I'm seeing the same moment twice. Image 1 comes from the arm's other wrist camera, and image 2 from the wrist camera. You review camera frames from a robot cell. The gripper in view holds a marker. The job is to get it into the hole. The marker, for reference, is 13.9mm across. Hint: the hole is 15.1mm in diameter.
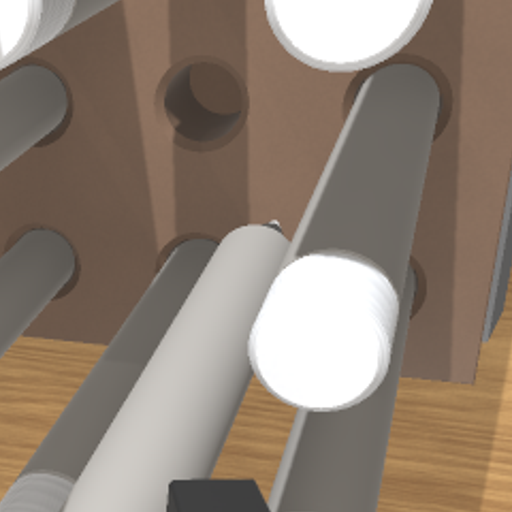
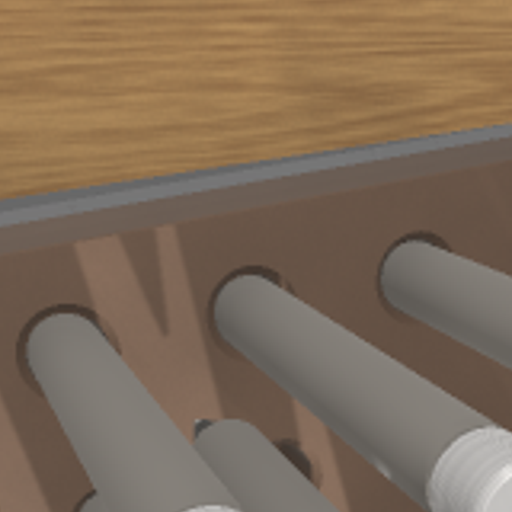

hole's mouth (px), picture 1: (200, 104)
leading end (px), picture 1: (275, 223)
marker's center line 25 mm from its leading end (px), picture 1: (249, 274)
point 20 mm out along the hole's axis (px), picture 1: (174, 133)
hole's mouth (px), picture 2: (281, 480)
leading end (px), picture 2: (197, 422)
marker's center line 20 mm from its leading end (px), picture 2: (229, 458)
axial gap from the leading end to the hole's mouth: 8 mm
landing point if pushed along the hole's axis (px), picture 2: (186, 409)
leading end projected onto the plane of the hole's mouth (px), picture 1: (282, 209)
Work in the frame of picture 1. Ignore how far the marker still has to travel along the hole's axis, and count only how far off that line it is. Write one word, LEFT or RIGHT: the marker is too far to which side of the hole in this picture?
RIGHT
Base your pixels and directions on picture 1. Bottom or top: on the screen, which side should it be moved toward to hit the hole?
top
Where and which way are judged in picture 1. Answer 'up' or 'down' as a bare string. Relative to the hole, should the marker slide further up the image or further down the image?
up
